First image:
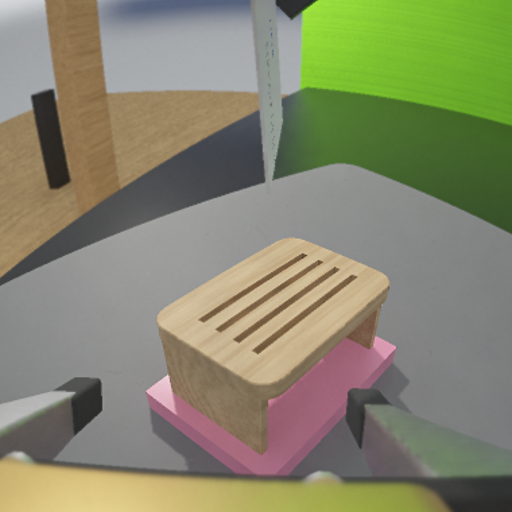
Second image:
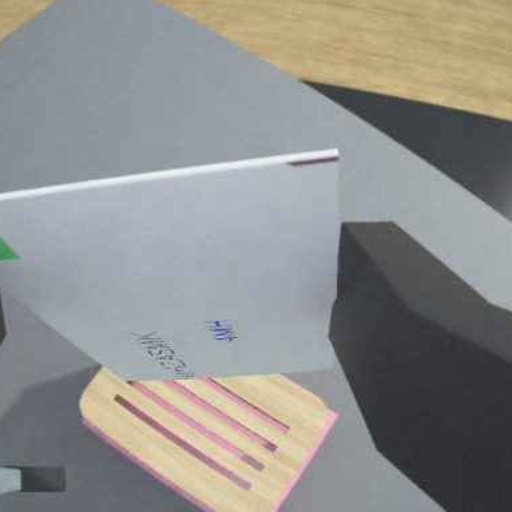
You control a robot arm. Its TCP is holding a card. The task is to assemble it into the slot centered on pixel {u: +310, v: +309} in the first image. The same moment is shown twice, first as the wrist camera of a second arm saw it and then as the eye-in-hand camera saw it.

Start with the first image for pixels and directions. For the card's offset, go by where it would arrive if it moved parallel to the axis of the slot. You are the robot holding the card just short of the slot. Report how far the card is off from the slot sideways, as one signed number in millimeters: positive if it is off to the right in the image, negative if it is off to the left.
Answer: -13.3 mm
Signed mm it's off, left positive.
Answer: 13.3 mm
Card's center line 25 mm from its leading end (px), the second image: (205, 346)
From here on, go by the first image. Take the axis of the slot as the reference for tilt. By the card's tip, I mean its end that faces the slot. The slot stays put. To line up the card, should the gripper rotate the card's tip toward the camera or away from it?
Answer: Rotate the tip 7.5° toward the camera.
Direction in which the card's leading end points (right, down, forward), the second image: [0.23, 0.54, 0.81]
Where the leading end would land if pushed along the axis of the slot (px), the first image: (273, 278)
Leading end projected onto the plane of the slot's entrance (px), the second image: (230, 402)
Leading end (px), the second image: (225, 375)
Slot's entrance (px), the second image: (180, 442)
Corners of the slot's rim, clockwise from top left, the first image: (251, 350), (351, 274), (357, 276), (258, 354)
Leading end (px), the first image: (275, 151)
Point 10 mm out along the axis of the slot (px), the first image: (312, 283)
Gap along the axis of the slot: 47.2 mm
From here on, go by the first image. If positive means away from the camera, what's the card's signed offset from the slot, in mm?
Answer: +17.3 mm
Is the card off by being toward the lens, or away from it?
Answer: Away from the lens, 17.3 mm.
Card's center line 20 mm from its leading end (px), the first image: (271, 91)
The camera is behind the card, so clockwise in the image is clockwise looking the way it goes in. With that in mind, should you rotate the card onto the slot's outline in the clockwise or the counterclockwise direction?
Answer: Rotate it in the clockwise direction.
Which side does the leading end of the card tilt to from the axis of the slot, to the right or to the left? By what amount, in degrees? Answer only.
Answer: Right, 3.7°
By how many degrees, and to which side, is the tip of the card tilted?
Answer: 3.7° to the right
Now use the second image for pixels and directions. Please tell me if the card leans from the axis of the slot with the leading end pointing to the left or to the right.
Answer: Right
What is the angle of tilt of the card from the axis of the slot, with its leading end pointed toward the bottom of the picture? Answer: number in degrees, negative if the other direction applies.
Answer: 3.6
